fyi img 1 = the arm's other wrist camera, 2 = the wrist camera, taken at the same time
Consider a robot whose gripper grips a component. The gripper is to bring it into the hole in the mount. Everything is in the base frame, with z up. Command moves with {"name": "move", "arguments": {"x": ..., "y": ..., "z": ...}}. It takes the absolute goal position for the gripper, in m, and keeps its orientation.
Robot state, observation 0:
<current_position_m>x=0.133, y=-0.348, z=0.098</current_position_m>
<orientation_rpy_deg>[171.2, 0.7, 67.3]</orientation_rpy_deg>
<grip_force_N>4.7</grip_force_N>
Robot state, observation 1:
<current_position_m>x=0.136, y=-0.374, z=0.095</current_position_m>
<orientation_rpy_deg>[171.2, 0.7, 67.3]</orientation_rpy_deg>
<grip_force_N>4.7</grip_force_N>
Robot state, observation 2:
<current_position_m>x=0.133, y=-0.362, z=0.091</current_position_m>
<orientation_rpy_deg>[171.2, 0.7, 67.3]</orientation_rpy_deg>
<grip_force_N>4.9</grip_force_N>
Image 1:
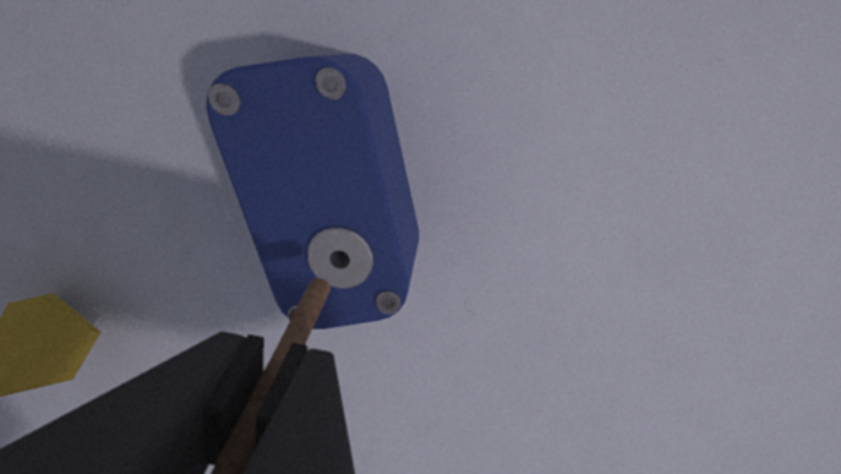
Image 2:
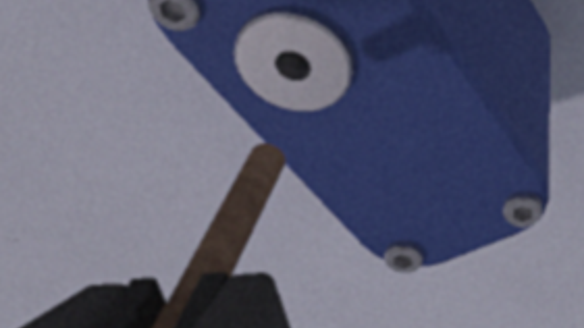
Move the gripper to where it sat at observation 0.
{"name": "move", "arguments": {"x": 0.133, "y": -0.348, "z": 0.098}}
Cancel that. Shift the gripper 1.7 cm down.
{"name": "move", "arguments": {"x": 0.133, "y": -0.362, "z": 0.074}}
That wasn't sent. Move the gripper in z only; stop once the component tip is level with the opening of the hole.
{"name": "move", "arguments": {"x": 0.133, "y": -0.362, "z": 0.073}}
